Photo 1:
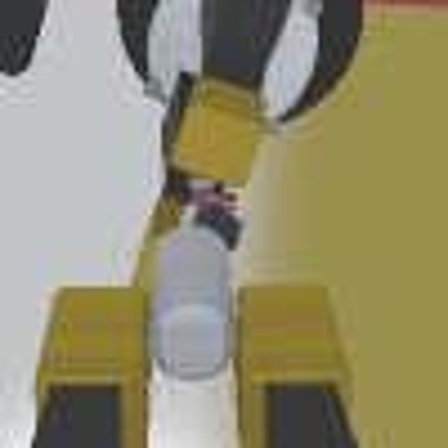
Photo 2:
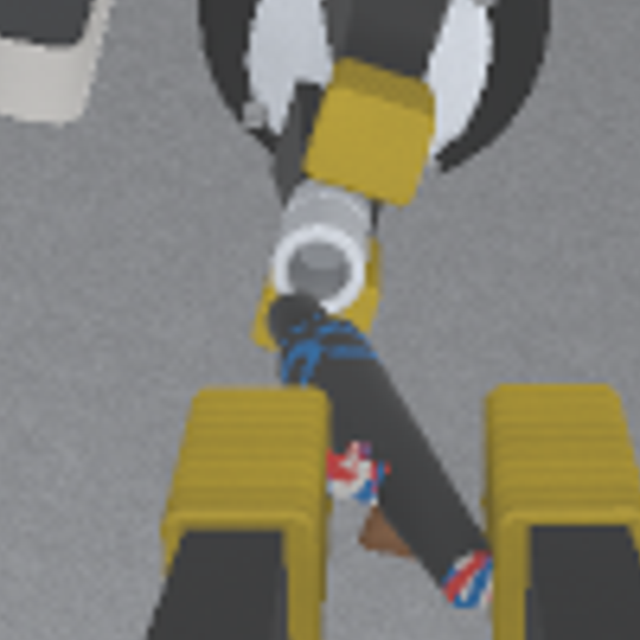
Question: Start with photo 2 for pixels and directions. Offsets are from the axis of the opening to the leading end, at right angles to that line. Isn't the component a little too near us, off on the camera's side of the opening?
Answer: No
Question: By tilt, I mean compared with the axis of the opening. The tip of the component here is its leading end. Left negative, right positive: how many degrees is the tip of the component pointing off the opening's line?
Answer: -18°
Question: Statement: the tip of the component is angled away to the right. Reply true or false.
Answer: false
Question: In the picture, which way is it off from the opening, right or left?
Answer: left
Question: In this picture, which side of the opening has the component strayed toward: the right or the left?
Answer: It has strayed toward the left.
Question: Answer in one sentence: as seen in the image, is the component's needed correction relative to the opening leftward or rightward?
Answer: Its needed correction is rightward.
